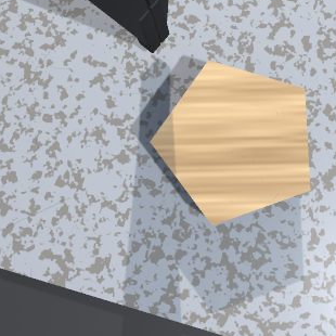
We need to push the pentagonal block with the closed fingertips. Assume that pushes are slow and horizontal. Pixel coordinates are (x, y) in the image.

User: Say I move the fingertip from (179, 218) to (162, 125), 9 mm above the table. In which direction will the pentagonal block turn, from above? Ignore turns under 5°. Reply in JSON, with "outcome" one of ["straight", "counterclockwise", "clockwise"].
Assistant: {"outcome": "clockwise"}
